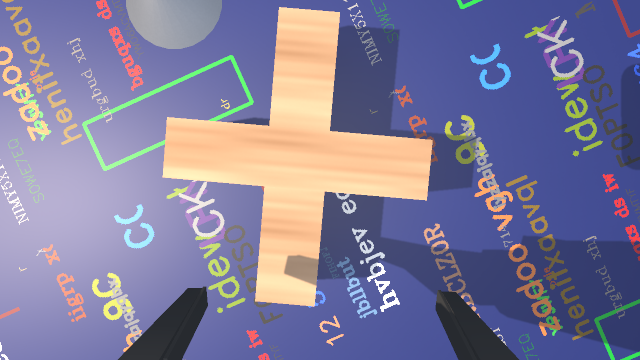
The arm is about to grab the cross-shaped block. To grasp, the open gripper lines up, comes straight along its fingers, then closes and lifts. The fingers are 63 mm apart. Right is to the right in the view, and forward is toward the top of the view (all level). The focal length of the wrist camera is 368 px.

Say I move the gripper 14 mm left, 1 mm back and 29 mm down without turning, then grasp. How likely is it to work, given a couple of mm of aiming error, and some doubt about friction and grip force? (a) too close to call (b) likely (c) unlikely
a
